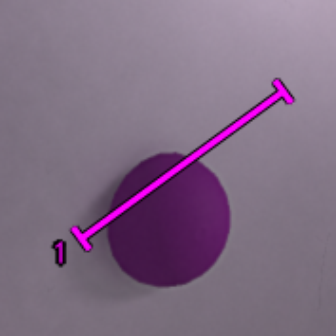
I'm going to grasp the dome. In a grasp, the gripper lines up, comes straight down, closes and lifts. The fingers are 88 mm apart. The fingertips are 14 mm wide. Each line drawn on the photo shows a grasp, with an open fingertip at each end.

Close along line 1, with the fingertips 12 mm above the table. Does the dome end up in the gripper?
No
